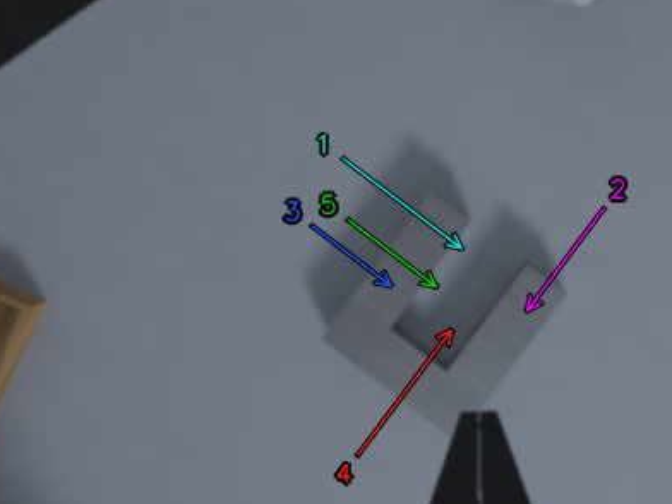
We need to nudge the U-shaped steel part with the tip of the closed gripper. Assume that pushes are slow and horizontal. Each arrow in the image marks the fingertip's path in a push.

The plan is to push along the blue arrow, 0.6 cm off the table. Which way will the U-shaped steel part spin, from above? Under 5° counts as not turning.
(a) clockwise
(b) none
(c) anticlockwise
b
